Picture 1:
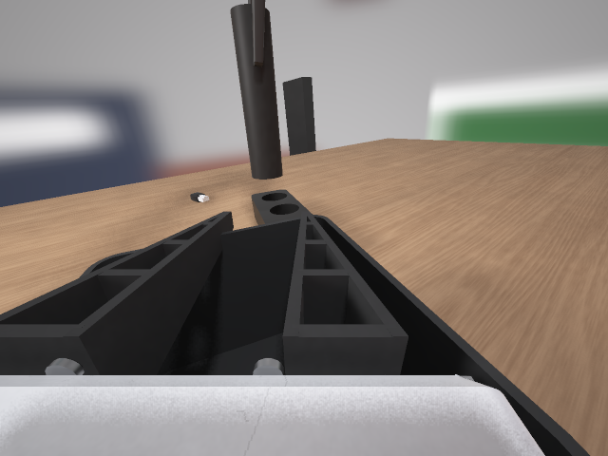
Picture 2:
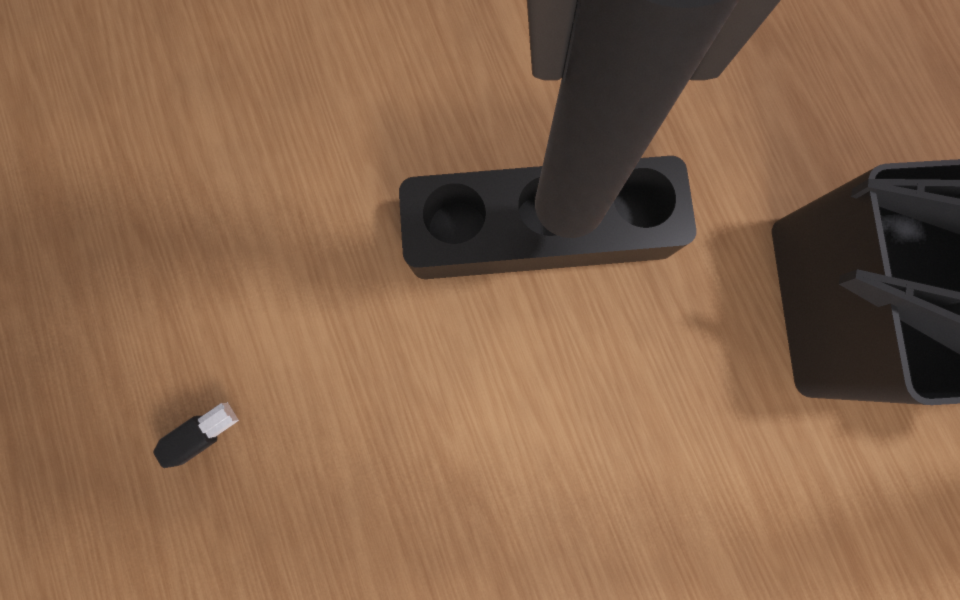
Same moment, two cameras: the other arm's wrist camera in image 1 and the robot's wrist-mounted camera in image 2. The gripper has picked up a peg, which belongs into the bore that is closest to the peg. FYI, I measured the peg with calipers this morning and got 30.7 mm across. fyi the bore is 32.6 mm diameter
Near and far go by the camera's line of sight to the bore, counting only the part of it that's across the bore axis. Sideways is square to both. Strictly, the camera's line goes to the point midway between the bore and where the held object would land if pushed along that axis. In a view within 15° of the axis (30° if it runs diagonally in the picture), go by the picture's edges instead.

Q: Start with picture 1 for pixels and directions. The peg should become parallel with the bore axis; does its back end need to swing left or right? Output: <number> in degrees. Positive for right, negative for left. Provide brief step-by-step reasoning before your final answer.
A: Tip at (267, 175)
50 mm back along its center line: (261, 122)
If it were straight, that would be at (259, 122)
The difference has a component of 2.0 px right
At about 1.1 px/mm, that's 2.0 / 1.1 = 1.8 mm
Its back end leans asin(1.8 / 50) = 2° that way, so its tip points left
Answer: -2
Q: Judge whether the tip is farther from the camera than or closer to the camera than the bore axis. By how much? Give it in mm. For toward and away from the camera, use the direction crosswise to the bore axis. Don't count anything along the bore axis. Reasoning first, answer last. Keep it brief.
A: Picture 1: tip at (267, 175), bore at (284, 208)
Picture 2: tip at (570, 204), bore at (549, 205)
Let g be the gap along the axis, d the offset away from picture 1's camera, and s the offset to the right in picture 1
s ≈ -12.9 mm
In picture 1 it looks 35.1 mm out along the axis: 0.94 g + 0.35 d + 0.01 s = 35.1
In picture 2 it looks 8.2 mm across the axis (right is positive): -0.97 d - 0.23 s = 8.2
Solving: g = 39.5 mm, d = -5.4 mm
Answer: 5.4 mm closer
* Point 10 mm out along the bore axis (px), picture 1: (283, 200)
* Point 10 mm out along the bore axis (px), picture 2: (552, 198)
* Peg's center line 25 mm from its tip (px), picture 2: (579, 180)
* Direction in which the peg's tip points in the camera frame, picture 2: [0.01, 0.19, 0.98]
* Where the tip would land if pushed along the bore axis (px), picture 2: (557, 230)
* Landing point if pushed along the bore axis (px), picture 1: (272, 212)
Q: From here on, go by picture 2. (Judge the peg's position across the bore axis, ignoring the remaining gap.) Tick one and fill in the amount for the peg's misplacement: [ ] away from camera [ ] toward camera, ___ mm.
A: Toward camera, 10.9 mm
